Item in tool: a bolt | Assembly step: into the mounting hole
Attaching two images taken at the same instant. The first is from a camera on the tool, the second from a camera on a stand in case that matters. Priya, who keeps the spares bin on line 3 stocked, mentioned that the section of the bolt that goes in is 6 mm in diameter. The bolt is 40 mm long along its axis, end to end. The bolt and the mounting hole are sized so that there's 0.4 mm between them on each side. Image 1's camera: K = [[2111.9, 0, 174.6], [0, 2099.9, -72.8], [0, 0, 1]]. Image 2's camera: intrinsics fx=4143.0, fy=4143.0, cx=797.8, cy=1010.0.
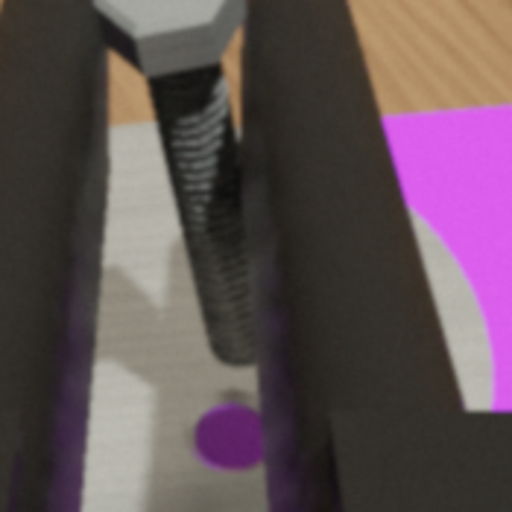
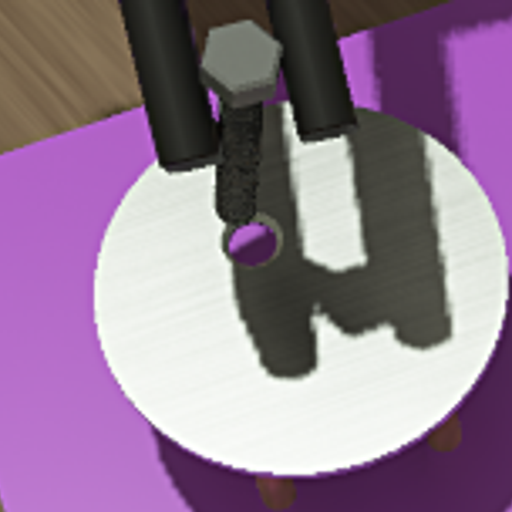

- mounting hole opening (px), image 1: (233, 430)
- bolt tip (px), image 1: (244, 342)
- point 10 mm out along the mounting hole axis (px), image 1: (235, 358)
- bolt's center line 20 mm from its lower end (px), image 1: (207, 175)
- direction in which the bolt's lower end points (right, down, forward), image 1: [0.16, 0.77, 0.62]
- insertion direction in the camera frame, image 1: [0.00, 0.75, 0.66]
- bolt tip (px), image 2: (235, 207)
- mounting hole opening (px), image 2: (251, 240)
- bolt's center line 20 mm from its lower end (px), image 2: (238, 133)
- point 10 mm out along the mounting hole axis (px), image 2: (241, 204)
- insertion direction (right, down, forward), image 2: [0.02, 0.30, 0.95]
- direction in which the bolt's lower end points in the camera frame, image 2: [-0.15, 0.30, 0.94]
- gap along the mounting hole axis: 11.1 mm
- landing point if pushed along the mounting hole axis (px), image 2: (247, 247)
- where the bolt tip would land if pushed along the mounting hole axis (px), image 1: (241, 421)
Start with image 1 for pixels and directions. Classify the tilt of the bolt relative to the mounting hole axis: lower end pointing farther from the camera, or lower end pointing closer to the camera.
closer
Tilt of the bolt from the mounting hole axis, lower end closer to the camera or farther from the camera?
closer
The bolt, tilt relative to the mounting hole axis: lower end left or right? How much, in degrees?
9° right
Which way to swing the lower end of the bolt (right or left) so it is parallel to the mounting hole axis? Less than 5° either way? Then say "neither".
left
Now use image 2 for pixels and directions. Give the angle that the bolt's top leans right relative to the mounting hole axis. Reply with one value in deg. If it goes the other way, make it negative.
9
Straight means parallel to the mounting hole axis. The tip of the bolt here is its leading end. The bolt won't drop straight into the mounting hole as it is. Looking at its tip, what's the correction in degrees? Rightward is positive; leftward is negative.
+9°
